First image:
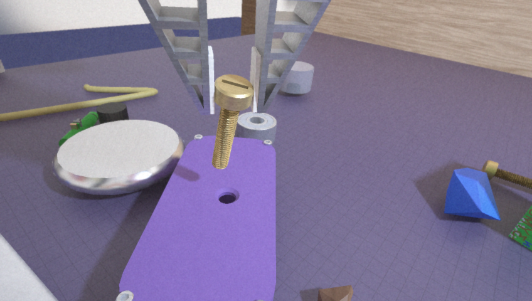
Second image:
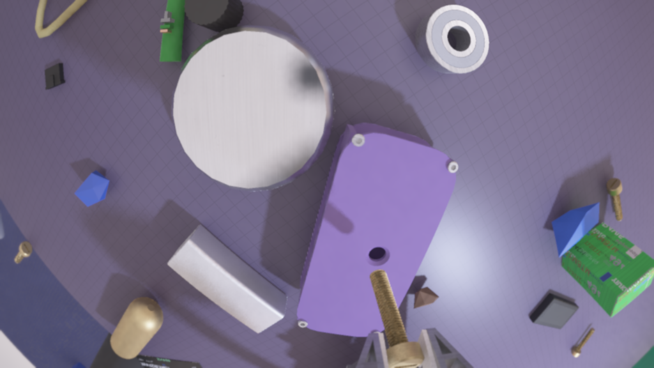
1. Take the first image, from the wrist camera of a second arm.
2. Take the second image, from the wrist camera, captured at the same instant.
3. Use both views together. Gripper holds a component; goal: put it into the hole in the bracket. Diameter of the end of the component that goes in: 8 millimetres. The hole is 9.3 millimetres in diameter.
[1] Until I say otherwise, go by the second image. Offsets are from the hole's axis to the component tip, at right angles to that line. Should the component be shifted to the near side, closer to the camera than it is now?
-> No
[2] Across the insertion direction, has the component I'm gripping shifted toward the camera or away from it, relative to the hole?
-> It has shifted toward the camera.
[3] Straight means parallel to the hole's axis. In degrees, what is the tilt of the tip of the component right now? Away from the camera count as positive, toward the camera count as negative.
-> -15.2°
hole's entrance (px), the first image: [227, 195]
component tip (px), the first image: [219, 163]
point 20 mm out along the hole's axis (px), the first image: [227, 163]
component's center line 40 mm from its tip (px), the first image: [232, 97]
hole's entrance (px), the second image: [377, 256]
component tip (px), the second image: [377, 274]
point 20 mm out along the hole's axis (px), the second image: [384, 280]
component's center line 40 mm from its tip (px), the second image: [401, 352]
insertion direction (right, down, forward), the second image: [-0.01, -0.35, 0.94]
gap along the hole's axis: 18.5 mm
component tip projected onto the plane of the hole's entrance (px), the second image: [371, 252]
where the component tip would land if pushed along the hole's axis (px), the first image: [220, 192]
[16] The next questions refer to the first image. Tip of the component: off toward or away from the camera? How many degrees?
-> Away, 13.2°
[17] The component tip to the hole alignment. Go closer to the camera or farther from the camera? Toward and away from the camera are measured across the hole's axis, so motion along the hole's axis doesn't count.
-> closer
